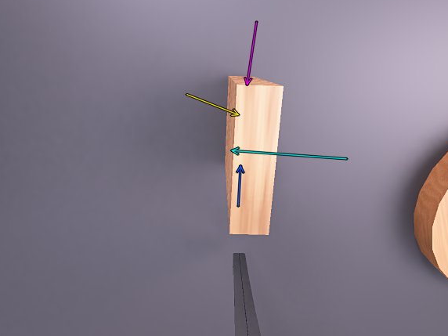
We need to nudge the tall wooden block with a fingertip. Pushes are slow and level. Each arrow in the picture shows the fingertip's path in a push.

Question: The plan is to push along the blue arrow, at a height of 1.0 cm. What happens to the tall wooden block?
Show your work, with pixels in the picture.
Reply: The push goes from [238, 206] to [240, 165].
In the picture, it goes mostly up.
The center of mass is at [244, 138]. Projected to the push's height, it's at [240, 126].
The push's line passes through the center of mass.
Pushing up, through the center of mass, slides it with almost no turn.
Answer: It slides along with almost no turn.
